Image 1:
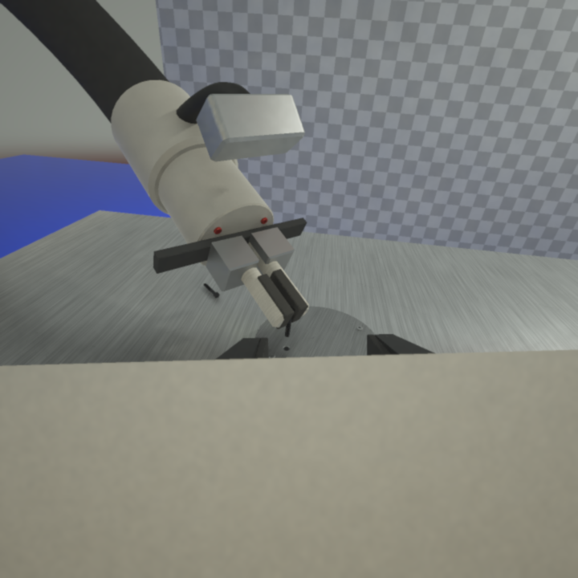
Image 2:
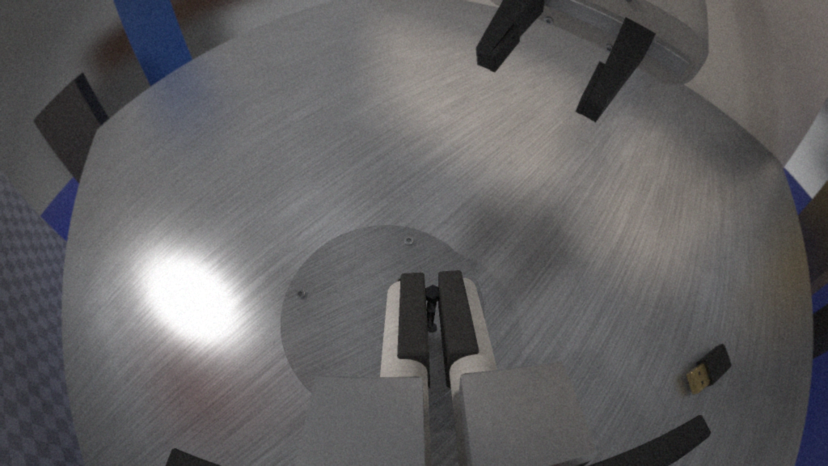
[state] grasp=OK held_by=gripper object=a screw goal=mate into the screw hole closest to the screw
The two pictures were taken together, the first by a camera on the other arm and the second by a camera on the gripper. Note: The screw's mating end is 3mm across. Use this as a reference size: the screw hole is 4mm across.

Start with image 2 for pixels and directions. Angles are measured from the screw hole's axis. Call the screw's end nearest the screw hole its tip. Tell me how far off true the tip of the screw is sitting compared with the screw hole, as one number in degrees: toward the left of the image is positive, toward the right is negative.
3°

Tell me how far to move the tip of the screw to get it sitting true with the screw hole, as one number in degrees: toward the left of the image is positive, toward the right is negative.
-3°

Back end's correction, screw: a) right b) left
b

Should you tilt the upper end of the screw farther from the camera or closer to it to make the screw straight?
closer

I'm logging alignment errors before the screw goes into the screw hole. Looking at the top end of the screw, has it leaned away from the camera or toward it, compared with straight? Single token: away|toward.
away

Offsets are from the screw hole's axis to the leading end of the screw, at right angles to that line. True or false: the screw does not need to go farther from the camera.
False

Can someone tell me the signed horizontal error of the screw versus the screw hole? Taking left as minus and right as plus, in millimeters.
-1 mm

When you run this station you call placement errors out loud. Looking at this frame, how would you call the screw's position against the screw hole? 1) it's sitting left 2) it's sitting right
1

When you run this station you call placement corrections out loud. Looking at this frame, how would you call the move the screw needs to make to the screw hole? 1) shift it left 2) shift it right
2
